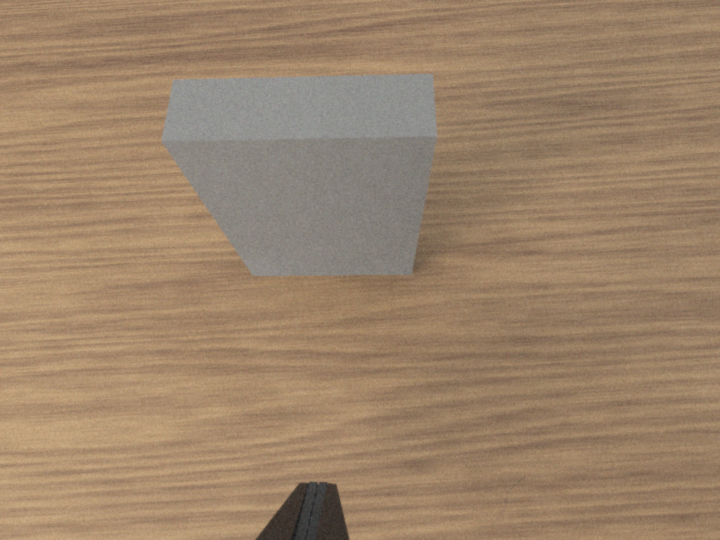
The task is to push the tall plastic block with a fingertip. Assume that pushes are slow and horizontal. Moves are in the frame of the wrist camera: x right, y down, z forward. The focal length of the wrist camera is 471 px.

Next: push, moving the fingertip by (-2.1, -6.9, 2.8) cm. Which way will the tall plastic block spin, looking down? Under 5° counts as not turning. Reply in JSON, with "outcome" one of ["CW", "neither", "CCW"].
{"outcome": "CW"}
